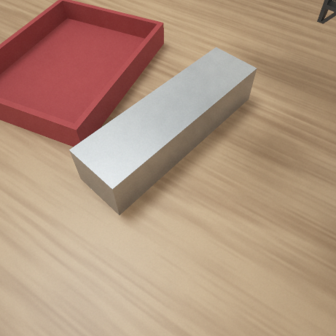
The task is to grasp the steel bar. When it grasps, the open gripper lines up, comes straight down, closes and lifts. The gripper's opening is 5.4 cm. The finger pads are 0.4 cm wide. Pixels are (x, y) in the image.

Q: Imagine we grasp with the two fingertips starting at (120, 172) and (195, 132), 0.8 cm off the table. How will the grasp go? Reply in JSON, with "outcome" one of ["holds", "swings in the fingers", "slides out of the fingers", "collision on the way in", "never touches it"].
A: {"outcome": "collision on the way in"}
